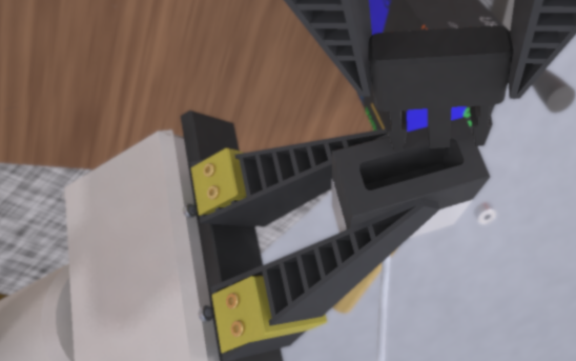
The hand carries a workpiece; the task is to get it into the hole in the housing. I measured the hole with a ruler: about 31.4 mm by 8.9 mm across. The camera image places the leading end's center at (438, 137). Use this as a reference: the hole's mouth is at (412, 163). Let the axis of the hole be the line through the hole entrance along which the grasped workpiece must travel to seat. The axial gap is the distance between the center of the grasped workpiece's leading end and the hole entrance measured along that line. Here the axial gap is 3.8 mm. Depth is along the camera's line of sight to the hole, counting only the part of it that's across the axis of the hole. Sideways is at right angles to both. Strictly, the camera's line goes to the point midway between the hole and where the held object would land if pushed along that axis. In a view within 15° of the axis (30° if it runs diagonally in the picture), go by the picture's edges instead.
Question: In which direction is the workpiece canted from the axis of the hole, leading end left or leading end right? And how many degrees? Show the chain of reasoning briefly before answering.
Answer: Leading end at (438, 137)
30 mm back along its center line: (439, 75)
If it were straight, that would be at (459, 90)
The difference has a component of 24.2 px left
At about 3.96 px/mm, that's 24.2 / 3.96 = 6.1 mm
Its back end leans asin(6.1 / 30) = 12° that way, so its leading end points right
Answer: right, 12°
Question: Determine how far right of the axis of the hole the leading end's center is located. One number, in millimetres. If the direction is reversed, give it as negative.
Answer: 4.2
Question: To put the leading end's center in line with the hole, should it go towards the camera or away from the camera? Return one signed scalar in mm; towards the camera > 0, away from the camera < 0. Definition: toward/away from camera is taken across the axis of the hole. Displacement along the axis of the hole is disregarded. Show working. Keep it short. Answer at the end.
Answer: Leading end at (438, 137), hole at (412, 163)
Gap along the axis ≈ 3.8 mm
Pushed straight in, it lands at (436, 142)
Its miss has a component of 28.8 px away from the camera
Scale that way ≈ 3.05 px/mm
Offset = 28.8 / 3.05 = 9.4 mm
Answer: 9.4
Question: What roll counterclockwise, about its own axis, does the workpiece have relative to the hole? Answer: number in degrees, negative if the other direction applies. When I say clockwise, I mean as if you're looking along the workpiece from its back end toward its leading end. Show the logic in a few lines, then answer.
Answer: Across its leading end, its midline runs from (393, 140) to (483, 134)
Matched to the hole, that would run from (395, 151) to (480, 124)
So it's rolled about 16° clockwise
Answer: -16
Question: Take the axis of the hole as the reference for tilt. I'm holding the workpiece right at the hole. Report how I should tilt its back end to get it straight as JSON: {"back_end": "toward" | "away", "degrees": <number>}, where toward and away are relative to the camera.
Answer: {"back_end": "toward", "degrees": 4}
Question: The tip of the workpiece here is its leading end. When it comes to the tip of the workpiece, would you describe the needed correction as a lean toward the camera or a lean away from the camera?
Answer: Away
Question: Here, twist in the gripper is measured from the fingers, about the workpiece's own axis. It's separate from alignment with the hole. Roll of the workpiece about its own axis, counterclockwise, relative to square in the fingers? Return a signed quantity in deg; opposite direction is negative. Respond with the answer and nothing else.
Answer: 6
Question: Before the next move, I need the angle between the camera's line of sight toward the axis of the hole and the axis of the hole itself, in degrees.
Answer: 22°
